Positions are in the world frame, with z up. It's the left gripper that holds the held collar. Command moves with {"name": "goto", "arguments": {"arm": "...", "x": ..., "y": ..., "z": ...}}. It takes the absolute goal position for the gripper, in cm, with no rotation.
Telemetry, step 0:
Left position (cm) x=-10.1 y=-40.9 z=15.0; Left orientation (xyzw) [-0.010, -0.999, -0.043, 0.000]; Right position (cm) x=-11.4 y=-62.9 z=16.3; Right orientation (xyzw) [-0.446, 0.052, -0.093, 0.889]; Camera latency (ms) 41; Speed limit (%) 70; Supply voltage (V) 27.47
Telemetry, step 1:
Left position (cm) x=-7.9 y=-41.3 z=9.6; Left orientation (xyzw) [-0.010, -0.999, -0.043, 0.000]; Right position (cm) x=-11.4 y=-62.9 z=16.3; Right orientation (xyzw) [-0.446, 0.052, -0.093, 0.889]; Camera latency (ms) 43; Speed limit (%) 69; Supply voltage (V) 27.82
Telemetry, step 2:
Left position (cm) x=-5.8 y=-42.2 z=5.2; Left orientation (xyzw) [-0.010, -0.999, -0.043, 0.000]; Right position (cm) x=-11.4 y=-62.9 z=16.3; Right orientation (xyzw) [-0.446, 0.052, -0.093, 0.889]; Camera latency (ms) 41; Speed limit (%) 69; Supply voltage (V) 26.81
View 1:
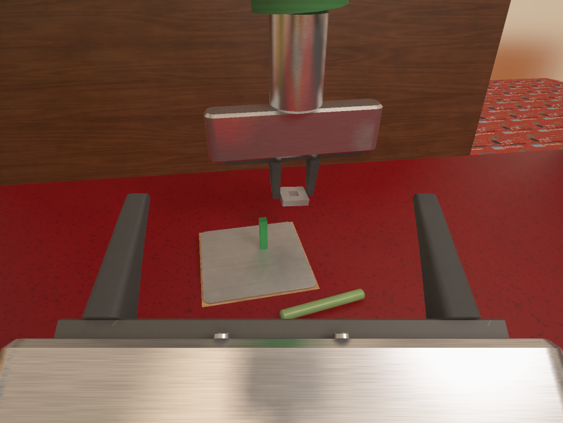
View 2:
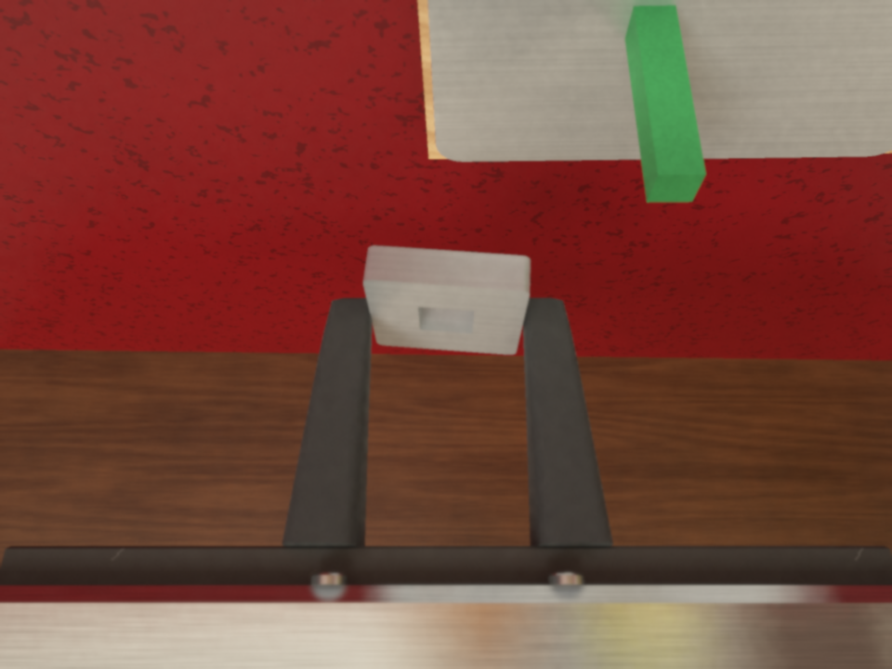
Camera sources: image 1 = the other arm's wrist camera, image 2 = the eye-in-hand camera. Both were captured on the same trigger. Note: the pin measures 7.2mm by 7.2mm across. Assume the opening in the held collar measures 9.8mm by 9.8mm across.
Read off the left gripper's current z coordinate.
5.2 cm
